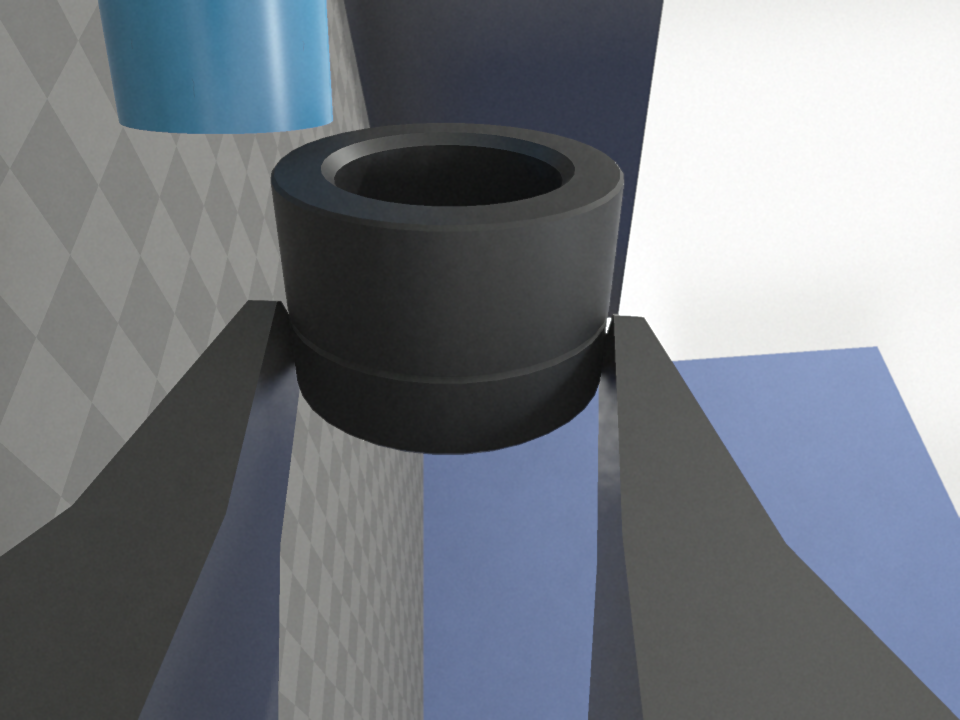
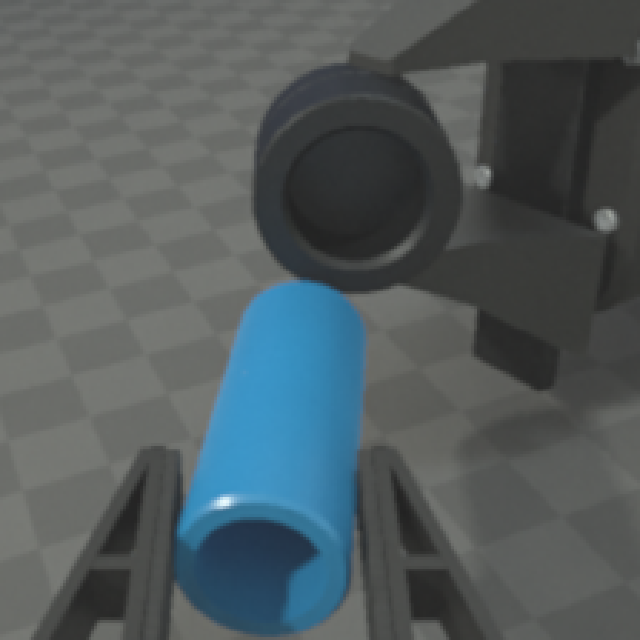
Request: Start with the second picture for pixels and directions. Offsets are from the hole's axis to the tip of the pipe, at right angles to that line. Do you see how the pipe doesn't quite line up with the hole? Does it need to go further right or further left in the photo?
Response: It needs to go further right.

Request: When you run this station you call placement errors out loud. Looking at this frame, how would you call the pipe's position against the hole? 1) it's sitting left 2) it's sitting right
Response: 1

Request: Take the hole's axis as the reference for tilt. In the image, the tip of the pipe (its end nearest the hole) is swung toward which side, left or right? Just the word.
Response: right

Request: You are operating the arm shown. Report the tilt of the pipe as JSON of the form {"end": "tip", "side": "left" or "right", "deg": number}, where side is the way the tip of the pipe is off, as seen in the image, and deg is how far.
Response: {"end": "tip", "side": "right", "deg": 6}

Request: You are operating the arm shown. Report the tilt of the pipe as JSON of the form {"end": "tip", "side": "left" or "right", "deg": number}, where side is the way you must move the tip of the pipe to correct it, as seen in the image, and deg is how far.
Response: {"end": "tip", "side": "left", "deg": 6}

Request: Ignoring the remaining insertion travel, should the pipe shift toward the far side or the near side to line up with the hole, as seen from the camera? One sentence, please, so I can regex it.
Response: It should shift toward the near side.

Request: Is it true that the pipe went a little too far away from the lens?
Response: Yes
